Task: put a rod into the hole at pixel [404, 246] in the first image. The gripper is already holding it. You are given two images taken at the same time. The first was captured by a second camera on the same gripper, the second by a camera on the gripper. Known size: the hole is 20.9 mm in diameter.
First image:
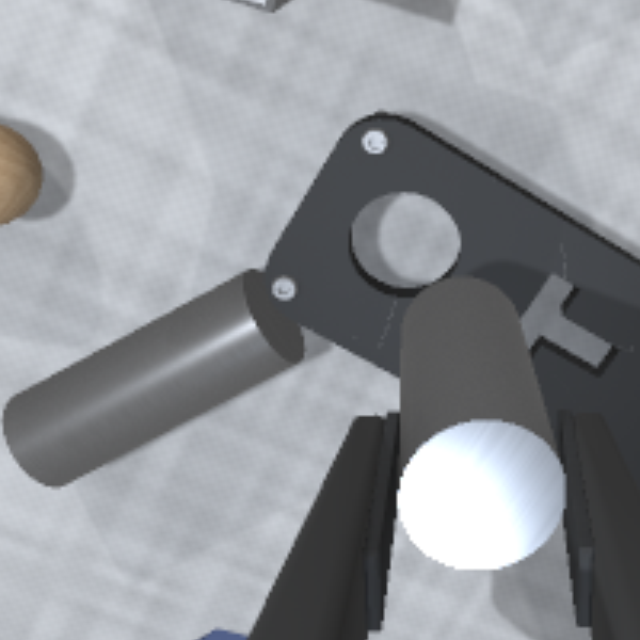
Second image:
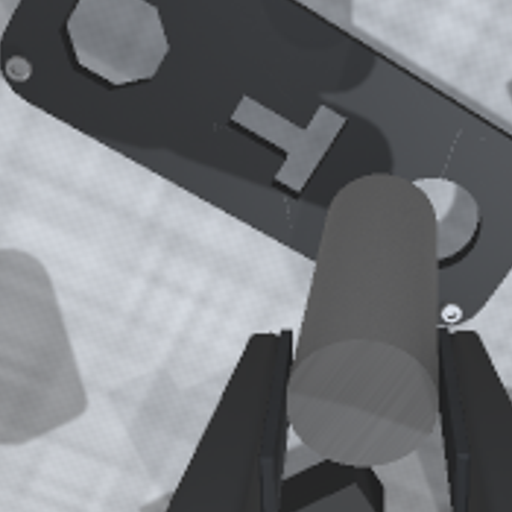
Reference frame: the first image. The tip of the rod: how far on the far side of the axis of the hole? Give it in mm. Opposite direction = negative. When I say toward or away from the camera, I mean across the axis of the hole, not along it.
7.3
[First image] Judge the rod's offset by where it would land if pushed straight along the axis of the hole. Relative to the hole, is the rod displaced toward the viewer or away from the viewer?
Away from the viewer
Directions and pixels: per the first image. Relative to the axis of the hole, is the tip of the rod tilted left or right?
Left
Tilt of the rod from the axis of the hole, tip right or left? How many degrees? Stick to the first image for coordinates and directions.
3° left
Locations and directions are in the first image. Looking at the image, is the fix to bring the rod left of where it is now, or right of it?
The fix is to bring it left.
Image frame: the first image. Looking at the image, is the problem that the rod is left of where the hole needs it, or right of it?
It's right of it.
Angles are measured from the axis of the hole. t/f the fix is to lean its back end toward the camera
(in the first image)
false
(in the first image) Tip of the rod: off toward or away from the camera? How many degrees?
Away, 4°
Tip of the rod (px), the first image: (461, 333)
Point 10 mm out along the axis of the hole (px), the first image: (400, 265)
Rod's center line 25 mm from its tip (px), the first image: (469, 394)
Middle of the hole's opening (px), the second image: (431, 225)
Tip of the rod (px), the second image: (381, 224)
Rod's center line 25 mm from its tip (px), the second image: (374, 293)
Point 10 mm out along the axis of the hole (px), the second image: (434, 244)
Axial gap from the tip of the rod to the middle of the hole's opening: 20.2 mm
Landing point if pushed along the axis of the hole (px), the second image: (380, 186)
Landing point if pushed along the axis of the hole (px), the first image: (463, 288)
